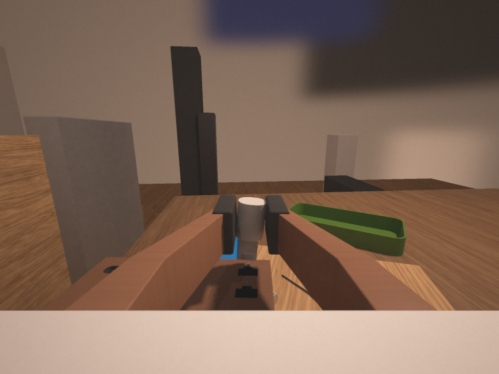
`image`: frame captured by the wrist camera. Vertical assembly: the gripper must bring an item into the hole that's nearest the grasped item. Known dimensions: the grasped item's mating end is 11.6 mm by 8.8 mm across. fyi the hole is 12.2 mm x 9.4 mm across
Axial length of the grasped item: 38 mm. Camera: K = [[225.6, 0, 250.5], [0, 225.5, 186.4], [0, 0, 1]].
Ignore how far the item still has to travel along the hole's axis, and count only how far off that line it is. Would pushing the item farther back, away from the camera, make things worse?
Yes
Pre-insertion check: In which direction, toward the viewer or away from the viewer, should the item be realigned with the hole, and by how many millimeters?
Toward the viewer, 6.1 mm
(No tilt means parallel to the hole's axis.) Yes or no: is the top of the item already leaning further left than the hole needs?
no
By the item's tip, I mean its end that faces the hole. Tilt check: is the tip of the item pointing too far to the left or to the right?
left
